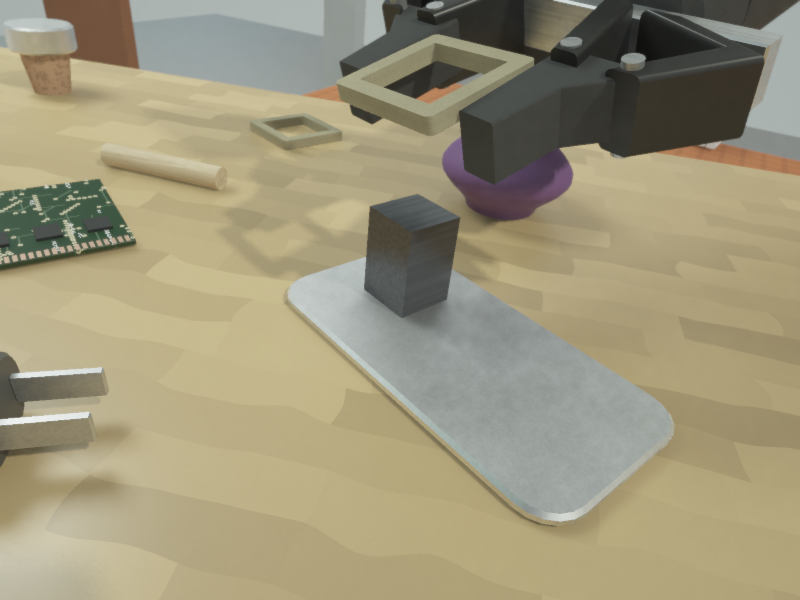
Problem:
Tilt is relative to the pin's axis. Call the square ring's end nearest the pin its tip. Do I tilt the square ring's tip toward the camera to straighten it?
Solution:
Yes.
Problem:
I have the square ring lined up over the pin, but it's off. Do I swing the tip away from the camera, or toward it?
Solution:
Toward the camera.
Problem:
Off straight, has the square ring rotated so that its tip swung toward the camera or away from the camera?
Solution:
Away from the camera
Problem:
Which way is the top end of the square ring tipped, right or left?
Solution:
It's tipped left.
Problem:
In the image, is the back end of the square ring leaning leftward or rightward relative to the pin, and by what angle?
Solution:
Leftward, 13°
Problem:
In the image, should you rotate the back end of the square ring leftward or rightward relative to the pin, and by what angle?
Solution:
Rightward, 13°
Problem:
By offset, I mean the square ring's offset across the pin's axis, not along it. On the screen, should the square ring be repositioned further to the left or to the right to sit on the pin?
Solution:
It should be repositioned further to the left.
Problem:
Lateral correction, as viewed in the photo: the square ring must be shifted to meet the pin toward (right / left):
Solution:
Left
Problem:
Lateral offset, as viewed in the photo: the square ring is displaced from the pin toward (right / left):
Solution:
Right
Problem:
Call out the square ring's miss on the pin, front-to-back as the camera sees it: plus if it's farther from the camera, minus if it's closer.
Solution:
-1 mm
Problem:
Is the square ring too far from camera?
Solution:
No
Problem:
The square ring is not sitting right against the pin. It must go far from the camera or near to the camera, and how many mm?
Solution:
Far from the camera, by 1 mm.
